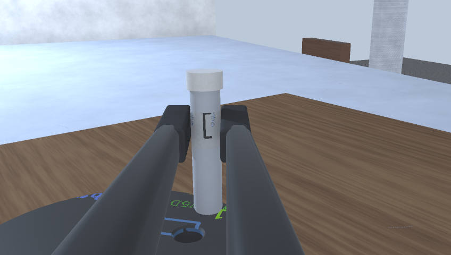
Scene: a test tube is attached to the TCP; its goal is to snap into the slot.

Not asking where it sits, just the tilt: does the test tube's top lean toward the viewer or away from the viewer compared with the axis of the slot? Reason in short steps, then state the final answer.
If it were straight, the test tube would be seen about 63° from end-on
It's seen about 65° from end-on
Its top leans 65 - 63 = 2° away from the viewer, so its bottom points toward the viewer
=> Away

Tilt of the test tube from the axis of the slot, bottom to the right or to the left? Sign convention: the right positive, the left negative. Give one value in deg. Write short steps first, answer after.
Bottom at (208, 209)
30 mm back along its center line: (205, 122)
If it were straight, that would be at (206, 123)
The difference has a component of 0.1 px to the left
At about 3.17 px/mm, that's 0.1 / 3.17 = 0.0 mm
Its top leans asin(0.0 / 30) = 0° that way
=> 0

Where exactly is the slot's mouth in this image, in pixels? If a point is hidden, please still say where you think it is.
(188, 233)

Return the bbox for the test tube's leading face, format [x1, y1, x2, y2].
[195, 203, 221, 214]

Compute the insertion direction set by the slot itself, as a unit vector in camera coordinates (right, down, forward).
[0.01, 0.96, 0.29]

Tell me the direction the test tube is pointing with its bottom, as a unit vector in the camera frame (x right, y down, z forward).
[0.02, 0.97, 0.25]

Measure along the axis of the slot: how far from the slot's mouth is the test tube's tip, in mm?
10.0 mm
